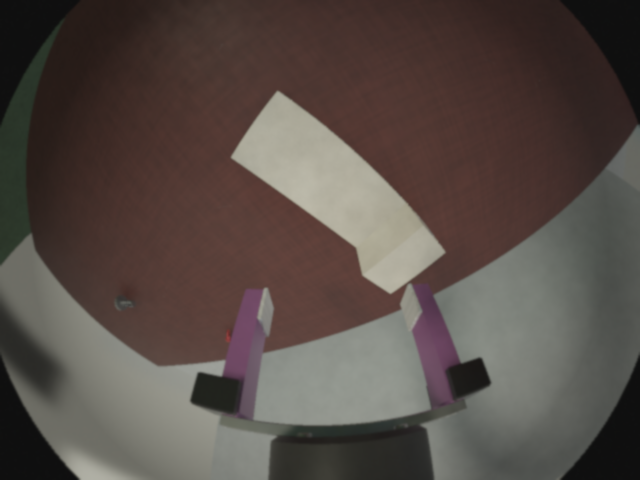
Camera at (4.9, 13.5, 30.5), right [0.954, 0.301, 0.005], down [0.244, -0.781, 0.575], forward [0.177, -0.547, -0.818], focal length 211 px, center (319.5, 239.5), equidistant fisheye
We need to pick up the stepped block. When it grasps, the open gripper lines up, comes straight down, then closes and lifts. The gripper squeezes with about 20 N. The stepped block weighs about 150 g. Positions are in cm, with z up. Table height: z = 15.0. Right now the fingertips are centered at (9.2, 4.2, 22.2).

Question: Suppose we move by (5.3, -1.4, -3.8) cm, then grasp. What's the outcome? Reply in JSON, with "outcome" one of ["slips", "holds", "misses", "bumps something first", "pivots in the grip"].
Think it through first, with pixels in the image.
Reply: Open fingertips: (337, 285) and (428, 280)
Their height above the table: 3.4 cm
Way in: clear.
The fingers overlap it by 1.0 cm from their tips.
They meet a corner or a slope.
That's too steep for friction to hold.
Answer: {"outcome": "slips"}
